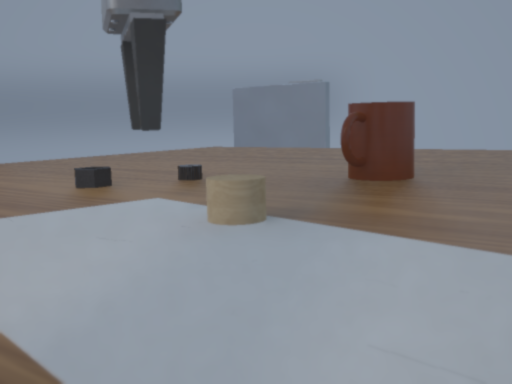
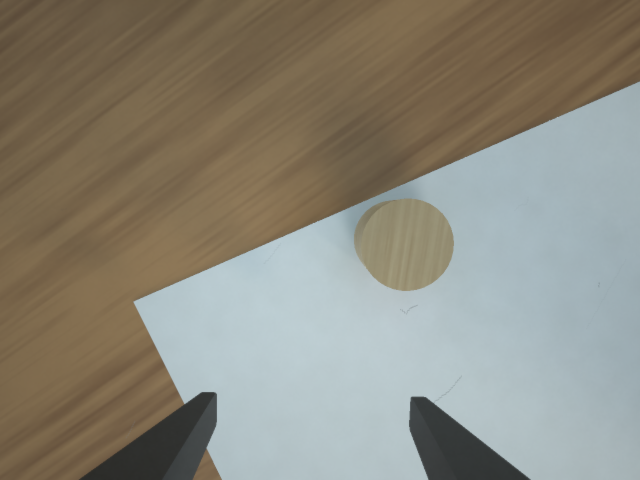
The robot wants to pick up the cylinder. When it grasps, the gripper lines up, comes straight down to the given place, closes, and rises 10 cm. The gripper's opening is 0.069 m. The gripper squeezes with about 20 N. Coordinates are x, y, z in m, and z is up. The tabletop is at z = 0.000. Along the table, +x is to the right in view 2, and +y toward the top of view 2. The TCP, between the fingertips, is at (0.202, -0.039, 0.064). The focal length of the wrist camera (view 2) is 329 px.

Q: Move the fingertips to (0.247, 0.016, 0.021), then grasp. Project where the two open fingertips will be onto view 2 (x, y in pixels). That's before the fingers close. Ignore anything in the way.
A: (336, 243) and (482, 247)

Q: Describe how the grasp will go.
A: It's held firmly, and lifts cleanly.

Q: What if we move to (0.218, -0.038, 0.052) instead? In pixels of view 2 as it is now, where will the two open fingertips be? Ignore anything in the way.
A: (266, 388) and (441, 392)

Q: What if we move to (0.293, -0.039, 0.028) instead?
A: (434, 361) and (582, 364)

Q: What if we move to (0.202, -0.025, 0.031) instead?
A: (238, 336) and (390, 339)

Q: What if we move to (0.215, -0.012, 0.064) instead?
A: (250, 334) and (447, 339)

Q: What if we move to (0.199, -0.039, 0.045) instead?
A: (221, 380) and (388, 384)

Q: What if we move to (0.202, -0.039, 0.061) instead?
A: (218, 403) and (408, 407)

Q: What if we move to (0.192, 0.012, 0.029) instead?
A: (213, 254) and (367, 258)

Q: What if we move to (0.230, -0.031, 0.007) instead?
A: (301, 329) and (431, 332)
